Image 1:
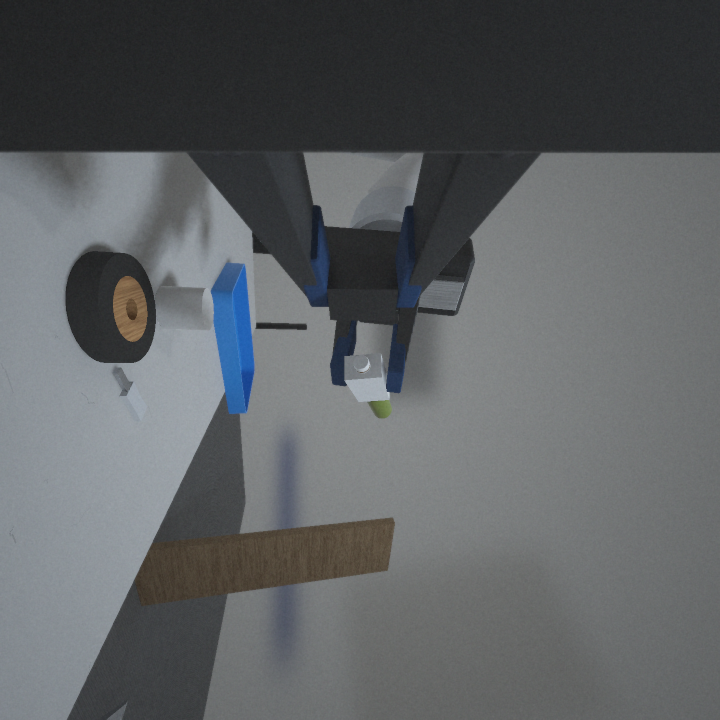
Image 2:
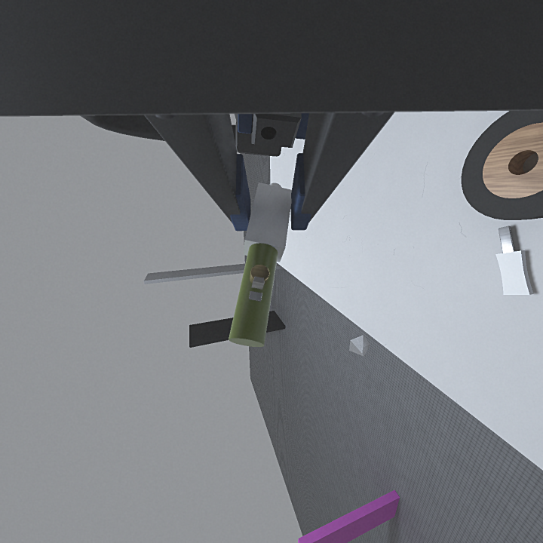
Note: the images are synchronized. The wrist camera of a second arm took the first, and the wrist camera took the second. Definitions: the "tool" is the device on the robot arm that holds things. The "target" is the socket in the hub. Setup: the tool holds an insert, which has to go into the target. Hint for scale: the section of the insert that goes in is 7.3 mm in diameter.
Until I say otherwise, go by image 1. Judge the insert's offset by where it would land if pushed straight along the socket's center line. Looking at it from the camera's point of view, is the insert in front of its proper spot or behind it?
front
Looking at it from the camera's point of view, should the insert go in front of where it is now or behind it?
behind
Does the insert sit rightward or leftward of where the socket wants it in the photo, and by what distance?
Leftward, 4.0 mm
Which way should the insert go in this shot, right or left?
It should go right.
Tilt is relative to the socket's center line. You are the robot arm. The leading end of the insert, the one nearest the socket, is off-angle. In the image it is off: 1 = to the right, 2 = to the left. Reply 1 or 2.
2
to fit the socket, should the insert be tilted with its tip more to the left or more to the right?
right
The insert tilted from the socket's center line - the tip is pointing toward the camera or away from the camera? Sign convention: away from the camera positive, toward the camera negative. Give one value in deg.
-13
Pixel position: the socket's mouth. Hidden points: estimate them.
(371,305)
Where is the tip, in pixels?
(360,361)
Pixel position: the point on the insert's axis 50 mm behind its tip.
(376,395)
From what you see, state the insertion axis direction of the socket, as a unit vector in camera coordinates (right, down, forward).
[0.00, -0.61, -0.79]
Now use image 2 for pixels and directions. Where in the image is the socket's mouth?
(268,133)
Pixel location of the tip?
(275,188)
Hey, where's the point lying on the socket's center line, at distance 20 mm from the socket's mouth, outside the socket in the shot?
(269,165)
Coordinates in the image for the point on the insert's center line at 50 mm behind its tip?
(259,270)
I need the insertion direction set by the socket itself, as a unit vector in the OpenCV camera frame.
[-0.01, -0.97, 0.24]
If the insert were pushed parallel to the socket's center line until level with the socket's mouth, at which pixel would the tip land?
(274,143)
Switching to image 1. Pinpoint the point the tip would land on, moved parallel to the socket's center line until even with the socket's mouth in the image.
(360,316)
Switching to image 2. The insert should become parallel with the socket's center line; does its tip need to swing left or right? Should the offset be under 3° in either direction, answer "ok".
left
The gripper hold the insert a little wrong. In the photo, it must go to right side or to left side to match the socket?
Left side
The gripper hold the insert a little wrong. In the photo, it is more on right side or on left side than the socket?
Right side
